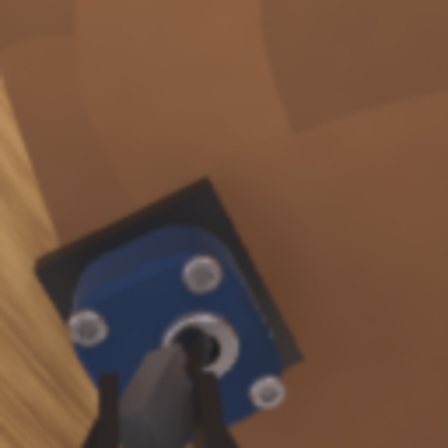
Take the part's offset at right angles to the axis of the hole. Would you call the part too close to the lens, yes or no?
Yes
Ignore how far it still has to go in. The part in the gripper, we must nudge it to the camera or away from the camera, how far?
Away from the camera, 3 mm.
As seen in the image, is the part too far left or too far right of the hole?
Too far left
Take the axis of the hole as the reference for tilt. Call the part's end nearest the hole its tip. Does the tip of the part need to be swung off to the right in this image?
No.
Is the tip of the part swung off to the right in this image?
Yes.
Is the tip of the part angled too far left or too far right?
Too far right
